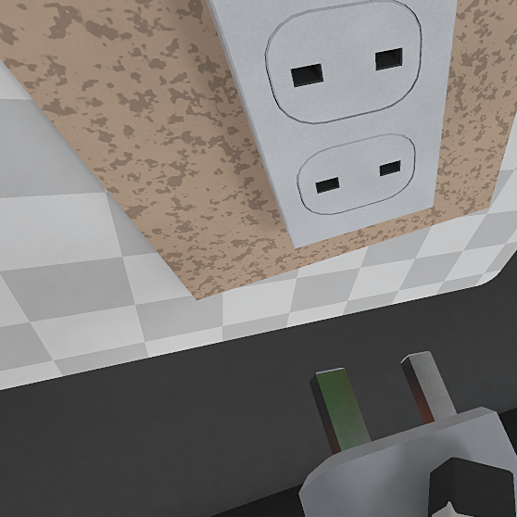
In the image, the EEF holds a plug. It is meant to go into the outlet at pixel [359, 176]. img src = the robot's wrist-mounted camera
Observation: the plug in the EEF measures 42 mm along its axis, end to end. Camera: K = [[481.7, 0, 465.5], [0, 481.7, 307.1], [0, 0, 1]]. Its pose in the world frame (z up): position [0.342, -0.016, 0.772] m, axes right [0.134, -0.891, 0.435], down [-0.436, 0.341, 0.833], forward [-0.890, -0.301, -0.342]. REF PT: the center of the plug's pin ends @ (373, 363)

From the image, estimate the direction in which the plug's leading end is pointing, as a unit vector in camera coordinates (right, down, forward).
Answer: [-0.40, -0.85, 0.33]
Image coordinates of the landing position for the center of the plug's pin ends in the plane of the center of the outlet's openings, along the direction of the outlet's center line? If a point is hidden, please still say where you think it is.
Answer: (272, 124)
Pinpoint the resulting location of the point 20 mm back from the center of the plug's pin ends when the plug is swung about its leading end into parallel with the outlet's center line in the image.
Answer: (410, 449)
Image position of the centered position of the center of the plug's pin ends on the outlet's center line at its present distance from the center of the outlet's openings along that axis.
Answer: (452, 368)
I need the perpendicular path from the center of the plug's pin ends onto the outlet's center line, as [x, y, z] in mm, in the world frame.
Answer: [-29.2, -22.5, 0.0]
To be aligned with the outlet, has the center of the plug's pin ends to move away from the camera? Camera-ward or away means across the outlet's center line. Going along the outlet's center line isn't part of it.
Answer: yes
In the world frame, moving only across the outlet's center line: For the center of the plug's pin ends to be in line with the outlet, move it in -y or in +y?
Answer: -y
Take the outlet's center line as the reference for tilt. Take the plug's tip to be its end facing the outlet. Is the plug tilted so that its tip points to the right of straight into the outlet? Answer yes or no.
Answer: yes
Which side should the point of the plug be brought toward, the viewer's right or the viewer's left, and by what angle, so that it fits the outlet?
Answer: The viewer's left, 2°
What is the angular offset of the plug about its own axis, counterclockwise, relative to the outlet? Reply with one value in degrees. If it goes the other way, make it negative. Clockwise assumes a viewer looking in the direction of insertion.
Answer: -27
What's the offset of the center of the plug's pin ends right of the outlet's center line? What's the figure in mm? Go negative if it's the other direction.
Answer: -17
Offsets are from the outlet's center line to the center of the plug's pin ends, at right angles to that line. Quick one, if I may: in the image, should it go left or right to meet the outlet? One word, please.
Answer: right
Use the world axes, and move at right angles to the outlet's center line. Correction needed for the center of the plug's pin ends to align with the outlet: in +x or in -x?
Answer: -x
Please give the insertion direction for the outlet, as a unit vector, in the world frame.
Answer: [0.00, 0.00, -1.00]
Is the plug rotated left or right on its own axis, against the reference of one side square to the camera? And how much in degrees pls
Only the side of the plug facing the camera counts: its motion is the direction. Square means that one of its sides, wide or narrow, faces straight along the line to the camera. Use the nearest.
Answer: 32° right
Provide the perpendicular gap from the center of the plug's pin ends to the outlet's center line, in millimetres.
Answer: 37
